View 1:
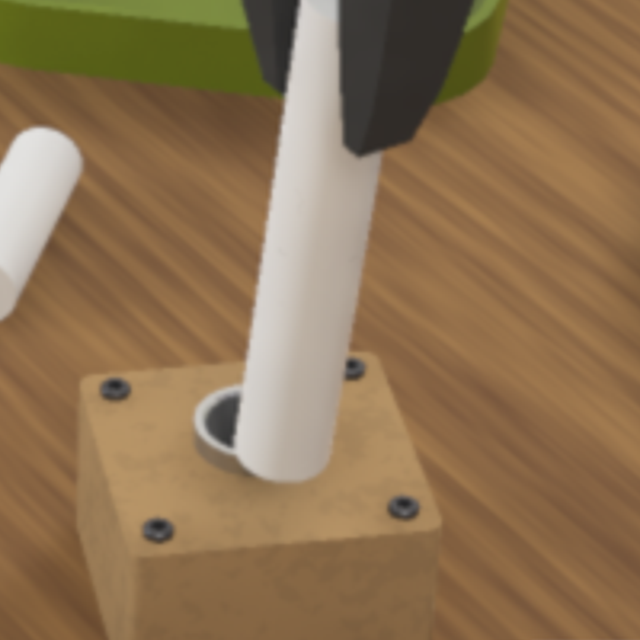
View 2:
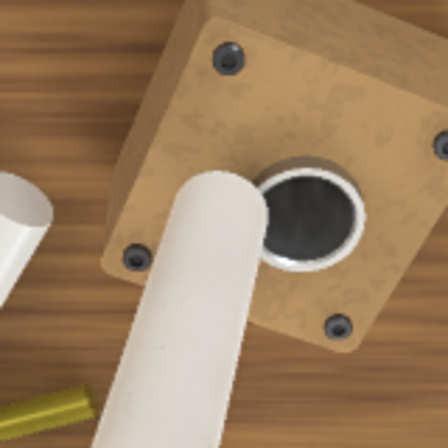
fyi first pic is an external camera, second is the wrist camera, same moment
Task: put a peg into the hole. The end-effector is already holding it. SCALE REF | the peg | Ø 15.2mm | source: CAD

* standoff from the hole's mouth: 4.9 mm
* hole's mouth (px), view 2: (303, 221)
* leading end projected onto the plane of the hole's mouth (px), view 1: (281, 473)
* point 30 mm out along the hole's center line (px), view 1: (263, 268)
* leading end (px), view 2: (220, 213)

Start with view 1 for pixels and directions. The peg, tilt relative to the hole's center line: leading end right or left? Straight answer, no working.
left
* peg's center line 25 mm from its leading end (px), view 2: (195, 302)

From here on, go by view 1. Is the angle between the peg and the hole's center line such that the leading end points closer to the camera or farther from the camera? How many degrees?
7° farther

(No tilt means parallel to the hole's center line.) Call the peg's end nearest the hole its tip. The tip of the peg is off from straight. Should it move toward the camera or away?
toward
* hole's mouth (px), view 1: (255, 420)
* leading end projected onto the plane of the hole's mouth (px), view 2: (220, 197)
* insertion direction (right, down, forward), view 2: [0.01, -0.63, 0.78]
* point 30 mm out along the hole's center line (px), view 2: (315, 332)
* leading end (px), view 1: (282, 448)
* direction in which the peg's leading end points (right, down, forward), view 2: [0.16, -0.61, 0.78]

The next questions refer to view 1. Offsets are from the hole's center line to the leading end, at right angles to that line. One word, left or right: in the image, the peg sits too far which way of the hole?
right

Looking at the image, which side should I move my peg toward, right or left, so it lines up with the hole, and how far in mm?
Left, 4.5 mm

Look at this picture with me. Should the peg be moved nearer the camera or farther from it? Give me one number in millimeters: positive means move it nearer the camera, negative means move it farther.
-13.8 mm
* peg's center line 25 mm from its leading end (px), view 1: (300, 333)
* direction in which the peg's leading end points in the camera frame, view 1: [-0.05, 0.72, 0.69]
